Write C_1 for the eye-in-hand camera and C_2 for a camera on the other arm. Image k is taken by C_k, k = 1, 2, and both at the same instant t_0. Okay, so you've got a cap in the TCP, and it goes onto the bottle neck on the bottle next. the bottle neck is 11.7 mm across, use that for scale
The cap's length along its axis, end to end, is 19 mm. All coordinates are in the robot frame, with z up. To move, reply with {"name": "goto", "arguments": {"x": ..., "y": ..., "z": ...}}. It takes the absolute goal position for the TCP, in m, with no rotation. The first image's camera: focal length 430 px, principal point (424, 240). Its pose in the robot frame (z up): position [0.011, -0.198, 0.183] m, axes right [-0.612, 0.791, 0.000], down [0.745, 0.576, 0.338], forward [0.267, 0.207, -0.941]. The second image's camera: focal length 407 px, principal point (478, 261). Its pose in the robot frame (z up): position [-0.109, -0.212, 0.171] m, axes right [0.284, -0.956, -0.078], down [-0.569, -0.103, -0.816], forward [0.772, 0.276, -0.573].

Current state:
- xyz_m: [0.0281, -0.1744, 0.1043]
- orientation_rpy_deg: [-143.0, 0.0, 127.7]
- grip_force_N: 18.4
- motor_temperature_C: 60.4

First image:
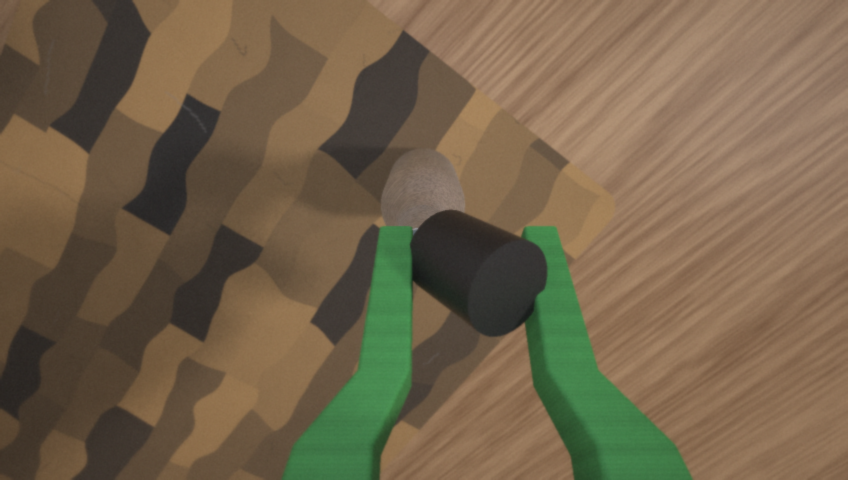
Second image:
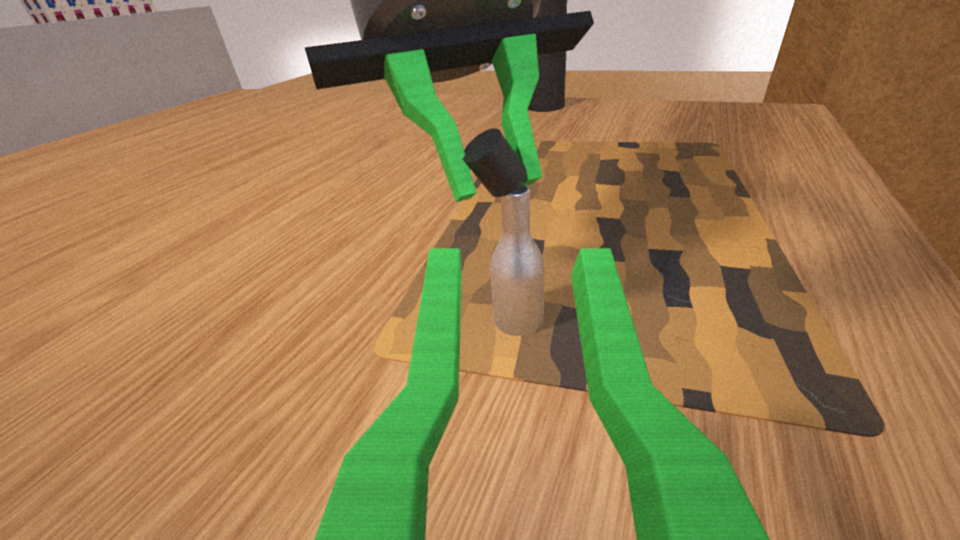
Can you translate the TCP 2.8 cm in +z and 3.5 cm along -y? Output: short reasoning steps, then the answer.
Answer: Now at [0.0281, -0.1744, 0.1043]
Move by [0.0000, -0.0350, 0.0280]
x: 0.0281 + 0.0000 = 0.0281
y: -0.1744 - 0.0350 = -0.2094
z: 0.1043 + 0.0280 = 0.1323
Answer: {"name": "goto", "arguments": {"x": 0.0281, "y": -0.2094, "z": 0.1323}}
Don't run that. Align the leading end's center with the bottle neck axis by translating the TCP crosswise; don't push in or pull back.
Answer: {"name": "goto", "arguments": {"x": 0.0329, "y": -0.1758, "z": 0.1043}}
